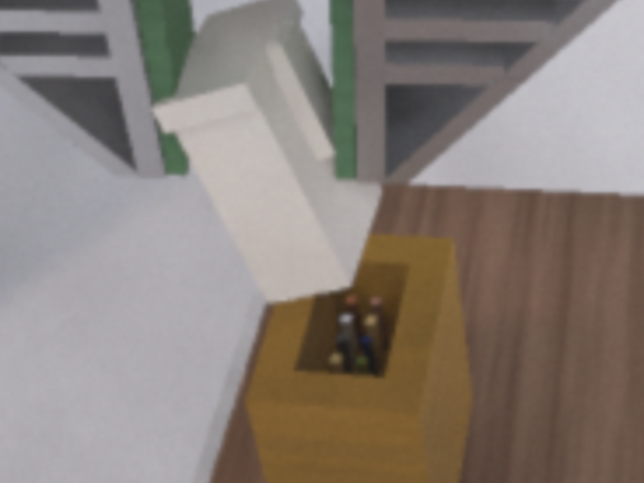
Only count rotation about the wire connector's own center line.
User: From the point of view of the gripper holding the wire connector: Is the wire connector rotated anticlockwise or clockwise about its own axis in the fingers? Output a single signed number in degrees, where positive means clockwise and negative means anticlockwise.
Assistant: 11
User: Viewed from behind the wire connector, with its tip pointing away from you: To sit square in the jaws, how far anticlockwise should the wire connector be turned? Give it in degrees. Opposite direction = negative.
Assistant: 11
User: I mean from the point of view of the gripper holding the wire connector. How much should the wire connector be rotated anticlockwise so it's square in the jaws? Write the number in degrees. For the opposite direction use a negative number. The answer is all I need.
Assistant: 11
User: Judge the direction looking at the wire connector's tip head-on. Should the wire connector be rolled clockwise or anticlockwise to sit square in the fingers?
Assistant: clockwise
